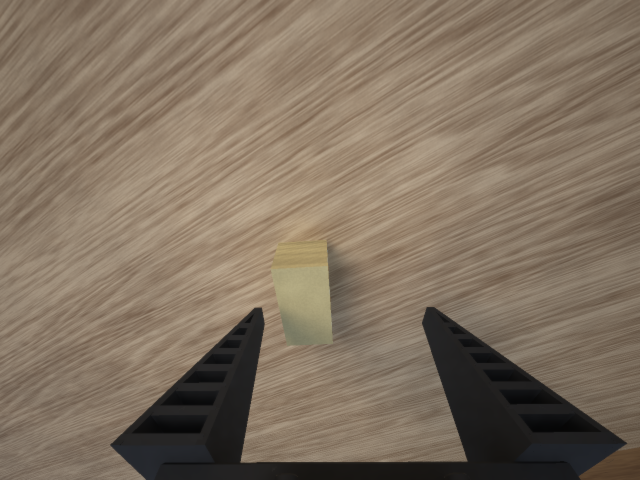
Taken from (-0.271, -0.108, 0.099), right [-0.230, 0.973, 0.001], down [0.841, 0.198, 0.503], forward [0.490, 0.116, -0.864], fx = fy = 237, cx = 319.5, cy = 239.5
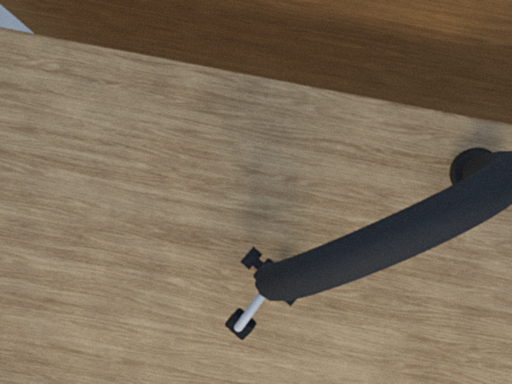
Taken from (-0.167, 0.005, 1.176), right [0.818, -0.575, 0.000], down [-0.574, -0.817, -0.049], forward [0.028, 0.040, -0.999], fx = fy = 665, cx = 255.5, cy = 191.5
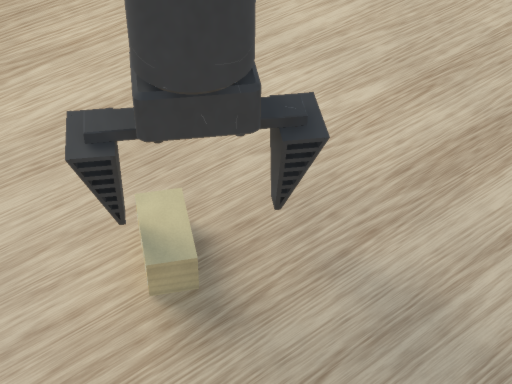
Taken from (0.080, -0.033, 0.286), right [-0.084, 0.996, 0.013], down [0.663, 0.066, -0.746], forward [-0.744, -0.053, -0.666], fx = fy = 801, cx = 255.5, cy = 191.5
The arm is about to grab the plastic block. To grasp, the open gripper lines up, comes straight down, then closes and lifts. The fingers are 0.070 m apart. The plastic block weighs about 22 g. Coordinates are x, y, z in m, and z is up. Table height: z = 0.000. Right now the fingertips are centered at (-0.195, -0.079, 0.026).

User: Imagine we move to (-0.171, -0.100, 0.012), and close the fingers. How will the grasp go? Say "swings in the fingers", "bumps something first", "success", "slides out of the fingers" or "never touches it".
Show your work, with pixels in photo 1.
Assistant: Open fingertips: (225, 320) and (358, 320)
Their height above the table: 0.012 m
Way in: clear.
The fingers overlap it by 0.009 m from their tips.
Width at the pads: 0.024 m
Once gripped, the pads press on it head-on.
Weight: about 22 g
Center of mass: (306, 294), 0.017 m horizontally from the middle of where it's gripped
The pads can hold that.
Answer: success
